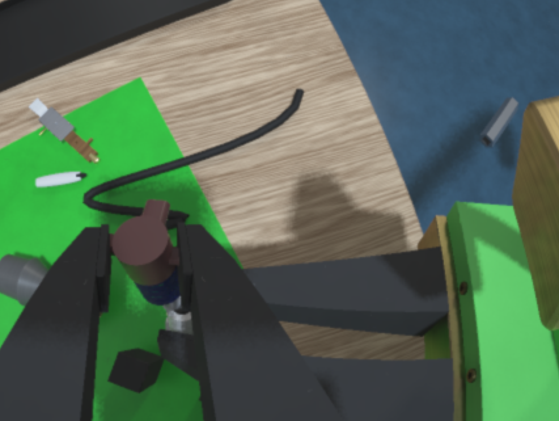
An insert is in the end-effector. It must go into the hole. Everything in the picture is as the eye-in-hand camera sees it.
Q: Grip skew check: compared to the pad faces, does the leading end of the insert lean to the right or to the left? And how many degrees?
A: Right, 13°
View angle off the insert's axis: 25°
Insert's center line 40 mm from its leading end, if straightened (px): (161, 239)
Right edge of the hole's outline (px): (192, 304)
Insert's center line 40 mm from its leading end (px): (143, 246)
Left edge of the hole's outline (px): (172, 307)
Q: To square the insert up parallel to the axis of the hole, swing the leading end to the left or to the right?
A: Left
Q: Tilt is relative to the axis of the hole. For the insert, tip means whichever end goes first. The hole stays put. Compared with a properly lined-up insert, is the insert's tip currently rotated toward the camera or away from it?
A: The tip is rotated 2° away from the camera.
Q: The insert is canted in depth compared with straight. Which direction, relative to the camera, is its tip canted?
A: Away from the camera
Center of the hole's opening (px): (182, 305)
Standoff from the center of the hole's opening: 1.0 mm
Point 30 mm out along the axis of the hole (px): (177, 262)
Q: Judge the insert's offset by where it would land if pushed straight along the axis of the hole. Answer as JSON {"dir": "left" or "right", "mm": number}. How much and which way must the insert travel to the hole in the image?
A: {"dir": "right", "mm": 3.4}
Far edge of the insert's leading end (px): (170, 295)
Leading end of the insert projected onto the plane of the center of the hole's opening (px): (172, 304)
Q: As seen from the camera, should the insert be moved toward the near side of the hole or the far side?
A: near
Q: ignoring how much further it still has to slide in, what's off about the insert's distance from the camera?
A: it's too far
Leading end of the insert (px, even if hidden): (171, 303)
